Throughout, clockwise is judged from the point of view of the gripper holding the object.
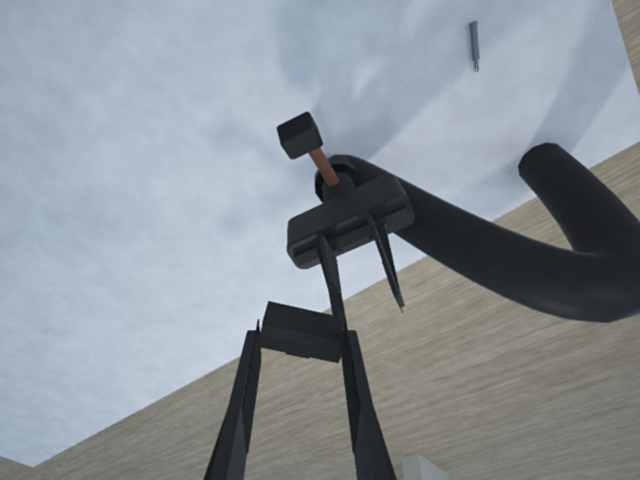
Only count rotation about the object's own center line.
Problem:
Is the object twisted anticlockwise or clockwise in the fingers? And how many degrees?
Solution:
clockwise, 15°
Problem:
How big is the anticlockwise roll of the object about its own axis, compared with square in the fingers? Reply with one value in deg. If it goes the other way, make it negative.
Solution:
-15
